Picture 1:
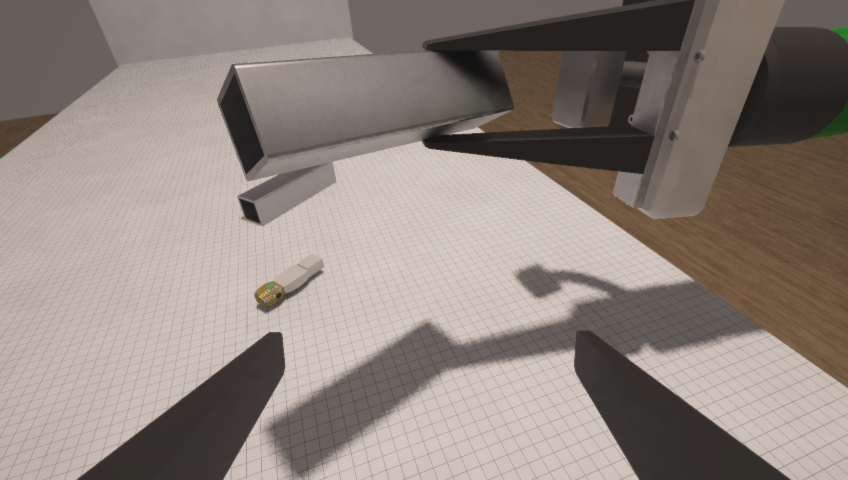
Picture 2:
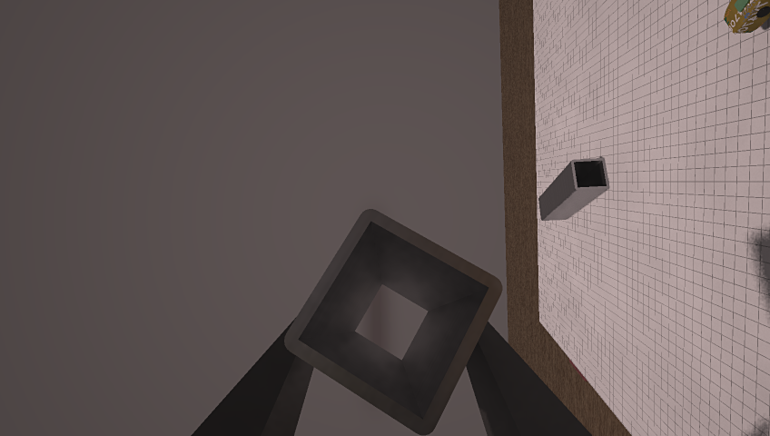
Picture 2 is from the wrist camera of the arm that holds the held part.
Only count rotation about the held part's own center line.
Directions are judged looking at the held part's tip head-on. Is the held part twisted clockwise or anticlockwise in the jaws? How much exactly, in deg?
Anticlockwise, 31 degrees

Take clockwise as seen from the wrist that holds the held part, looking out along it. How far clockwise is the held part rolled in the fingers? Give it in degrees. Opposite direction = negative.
31

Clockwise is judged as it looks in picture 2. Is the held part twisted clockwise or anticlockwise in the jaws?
Clockwise

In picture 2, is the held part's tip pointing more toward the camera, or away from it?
Away
